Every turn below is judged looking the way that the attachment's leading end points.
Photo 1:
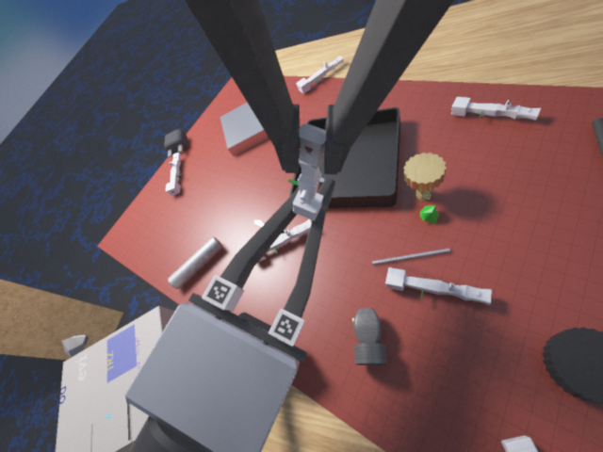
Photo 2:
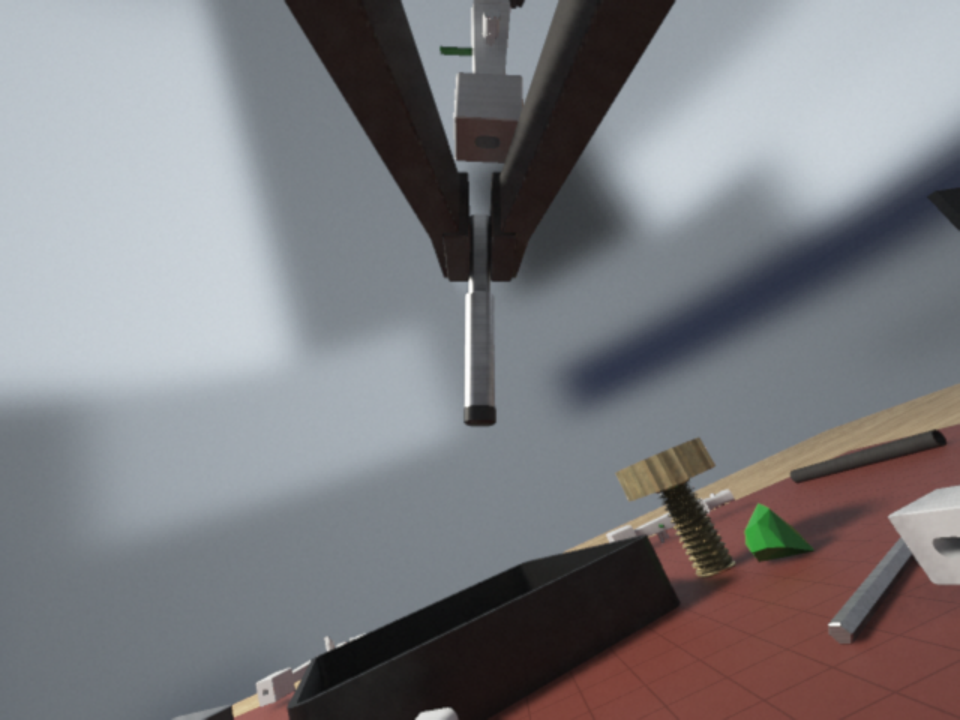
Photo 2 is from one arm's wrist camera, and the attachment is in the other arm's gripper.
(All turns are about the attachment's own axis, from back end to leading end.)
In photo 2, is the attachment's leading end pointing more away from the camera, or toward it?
toward
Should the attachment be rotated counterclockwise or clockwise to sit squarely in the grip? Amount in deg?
22 degrees counterclockwise
